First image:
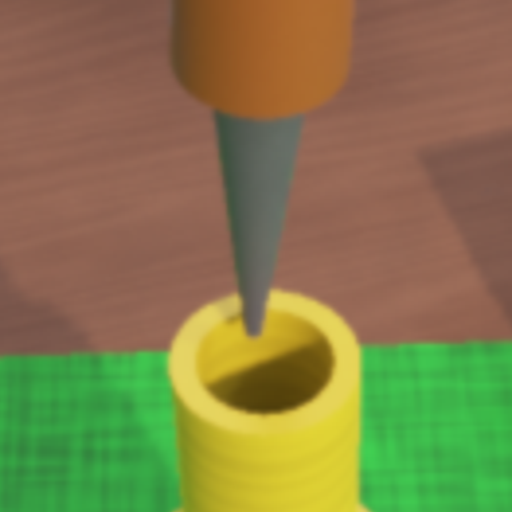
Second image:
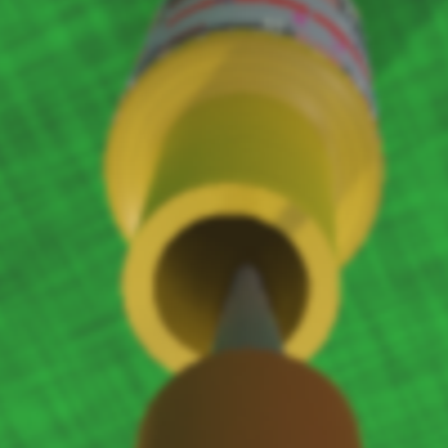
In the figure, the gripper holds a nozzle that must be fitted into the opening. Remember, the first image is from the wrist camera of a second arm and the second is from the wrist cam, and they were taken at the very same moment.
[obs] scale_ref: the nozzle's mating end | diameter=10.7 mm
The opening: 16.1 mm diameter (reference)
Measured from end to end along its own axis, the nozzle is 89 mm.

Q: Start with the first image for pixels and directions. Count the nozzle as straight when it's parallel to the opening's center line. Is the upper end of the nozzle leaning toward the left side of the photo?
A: No
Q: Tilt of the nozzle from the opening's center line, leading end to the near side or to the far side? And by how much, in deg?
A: 1° to the near side
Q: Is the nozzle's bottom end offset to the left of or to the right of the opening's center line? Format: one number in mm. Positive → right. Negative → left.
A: -1.3
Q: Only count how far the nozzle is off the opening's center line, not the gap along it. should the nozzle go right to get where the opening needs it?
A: yes
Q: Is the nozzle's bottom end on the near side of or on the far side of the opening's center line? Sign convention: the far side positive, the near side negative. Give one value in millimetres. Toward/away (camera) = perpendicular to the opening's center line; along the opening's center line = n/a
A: 2.4
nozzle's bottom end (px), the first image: (253, 330)
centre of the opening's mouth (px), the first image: (265, 361)
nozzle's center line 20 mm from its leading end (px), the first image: (256, 201)
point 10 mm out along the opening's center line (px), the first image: (263, 301)
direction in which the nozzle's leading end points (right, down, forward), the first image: [-0.08, 0.59, 0.80]
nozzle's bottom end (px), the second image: (246, 277)
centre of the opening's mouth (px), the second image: (231, 288)
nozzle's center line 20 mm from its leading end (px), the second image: (247, 356)
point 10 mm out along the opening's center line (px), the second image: (227, 323)
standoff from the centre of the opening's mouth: 2.5 mm
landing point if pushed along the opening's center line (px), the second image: (247, 268)
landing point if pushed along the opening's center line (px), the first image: (253, 345)
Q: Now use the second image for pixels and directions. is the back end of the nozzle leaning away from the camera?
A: yes
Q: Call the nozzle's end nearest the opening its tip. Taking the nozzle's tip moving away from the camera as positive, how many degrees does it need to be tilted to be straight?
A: 2°
